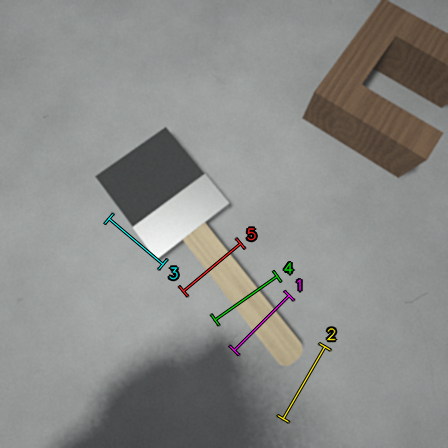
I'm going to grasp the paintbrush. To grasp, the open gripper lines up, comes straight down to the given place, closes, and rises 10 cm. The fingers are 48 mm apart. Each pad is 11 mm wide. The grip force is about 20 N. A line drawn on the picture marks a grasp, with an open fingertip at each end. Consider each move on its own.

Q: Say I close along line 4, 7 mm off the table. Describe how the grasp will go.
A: It's held firmly, and lifts cleanly.

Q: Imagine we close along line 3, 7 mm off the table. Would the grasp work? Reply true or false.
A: false

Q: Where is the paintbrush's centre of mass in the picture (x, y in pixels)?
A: [189, 225]

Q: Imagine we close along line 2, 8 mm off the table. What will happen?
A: The fingers miss it, and close on air.
